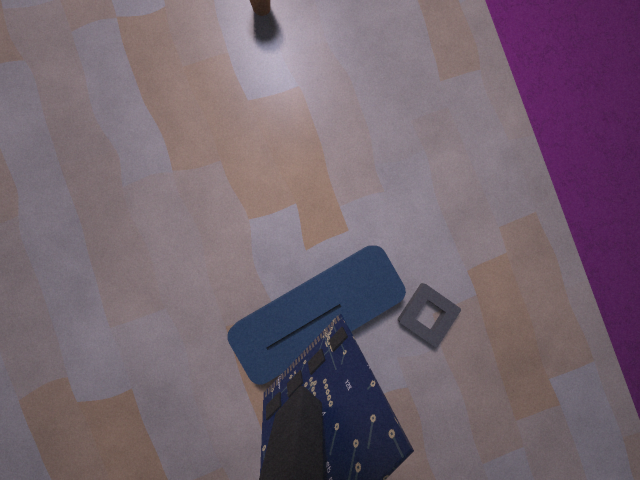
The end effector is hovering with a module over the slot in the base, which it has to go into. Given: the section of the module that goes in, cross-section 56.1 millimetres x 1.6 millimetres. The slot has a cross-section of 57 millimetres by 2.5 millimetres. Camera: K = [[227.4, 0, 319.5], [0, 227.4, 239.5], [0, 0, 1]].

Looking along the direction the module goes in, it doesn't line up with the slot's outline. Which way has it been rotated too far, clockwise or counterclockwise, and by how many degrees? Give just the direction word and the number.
counterclockwise 17.9

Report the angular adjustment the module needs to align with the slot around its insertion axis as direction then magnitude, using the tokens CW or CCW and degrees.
CW 17.9

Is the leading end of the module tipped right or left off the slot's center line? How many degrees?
Left, 9.5°

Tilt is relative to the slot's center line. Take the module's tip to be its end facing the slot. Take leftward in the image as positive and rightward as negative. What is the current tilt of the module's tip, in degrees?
9.5°

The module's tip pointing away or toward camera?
toward

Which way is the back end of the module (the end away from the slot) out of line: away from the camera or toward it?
Away from the camera
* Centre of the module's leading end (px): [302, 353]
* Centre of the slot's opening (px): [304, 327]
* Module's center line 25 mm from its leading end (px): [310, 398]
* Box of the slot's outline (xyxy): [266, 303, 341, 350]
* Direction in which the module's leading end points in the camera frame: [-0.20, -0.24, 0.95]
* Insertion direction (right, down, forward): [-0.05, 0.03, 1.00]
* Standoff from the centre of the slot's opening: 39.0 mm
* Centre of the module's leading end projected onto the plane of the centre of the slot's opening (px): [304, 326]
